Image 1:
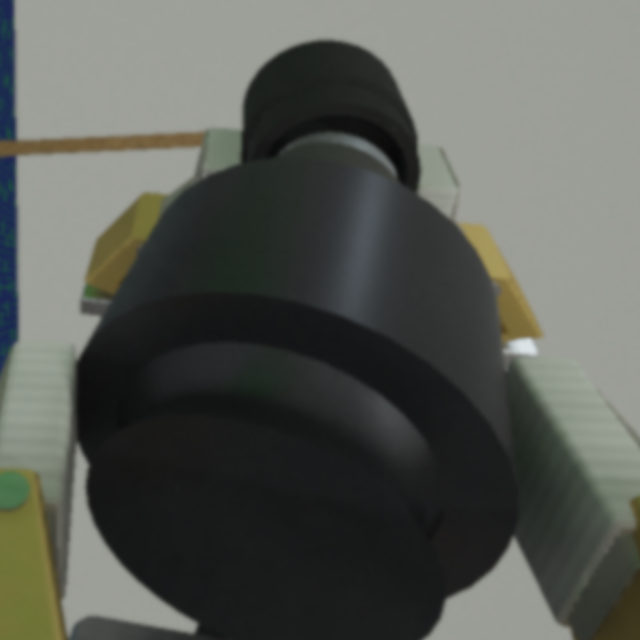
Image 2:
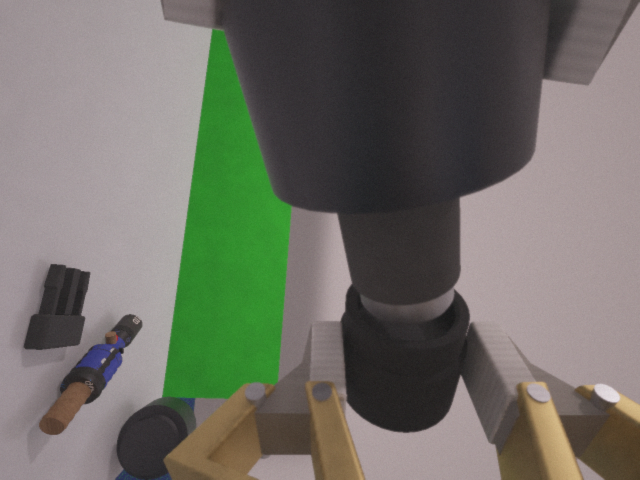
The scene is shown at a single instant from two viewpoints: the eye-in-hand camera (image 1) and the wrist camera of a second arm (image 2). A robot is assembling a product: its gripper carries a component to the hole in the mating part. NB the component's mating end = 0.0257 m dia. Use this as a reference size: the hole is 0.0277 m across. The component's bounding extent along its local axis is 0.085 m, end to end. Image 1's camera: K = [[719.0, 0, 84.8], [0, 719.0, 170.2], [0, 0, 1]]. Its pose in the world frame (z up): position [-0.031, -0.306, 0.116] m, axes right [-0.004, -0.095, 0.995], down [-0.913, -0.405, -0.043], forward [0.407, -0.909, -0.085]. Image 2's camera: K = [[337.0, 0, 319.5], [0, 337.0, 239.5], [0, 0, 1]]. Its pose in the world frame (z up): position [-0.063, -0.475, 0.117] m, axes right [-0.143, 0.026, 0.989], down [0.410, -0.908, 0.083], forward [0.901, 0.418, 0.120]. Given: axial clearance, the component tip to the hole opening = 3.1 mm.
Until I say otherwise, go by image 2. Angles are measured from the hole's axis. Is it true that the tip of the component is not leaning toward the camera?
Yes

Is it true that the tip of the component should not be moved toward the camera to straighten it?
No

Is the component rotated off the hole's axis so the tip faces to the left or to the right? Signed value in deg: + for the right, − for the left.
11

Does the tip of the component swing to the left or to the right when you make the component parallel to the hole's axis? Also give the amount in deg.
left, 11°

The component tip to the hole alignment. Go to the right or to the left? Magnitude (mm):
right, 0.3 mm
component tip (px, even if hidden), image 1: (332, 185)
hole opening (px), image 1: (332, 177)
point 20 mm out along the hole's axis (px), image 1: (342, 231)
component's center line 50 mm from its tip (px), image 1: (295, 345)
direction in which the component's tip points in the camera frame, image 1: [0.39, -0.48, 0.79]
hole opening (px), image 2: (405, 302)
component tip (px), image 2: (405, 293)
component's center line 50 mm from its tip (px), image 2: (385, 113)
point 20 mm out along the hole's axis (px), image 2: (414, 242)
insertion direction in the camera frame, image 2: [0.01, 0.87, 0.49]
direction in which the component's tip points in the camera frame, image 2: [0.21, 0.85, 0.49]
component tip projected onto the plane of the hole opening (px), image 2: (404, 302)
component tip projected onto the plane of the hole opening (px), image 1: (330, 177)

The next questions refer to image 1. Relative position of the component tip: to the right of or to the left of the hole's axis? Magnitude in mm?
left, 0.3 mm

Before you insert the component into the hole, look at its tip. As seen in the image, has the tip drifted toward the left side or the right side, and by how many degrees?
The right side, 11 degrees

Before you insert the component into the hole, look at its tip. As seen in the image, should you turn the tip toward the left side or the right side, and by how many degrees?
The left side, 11 degrees
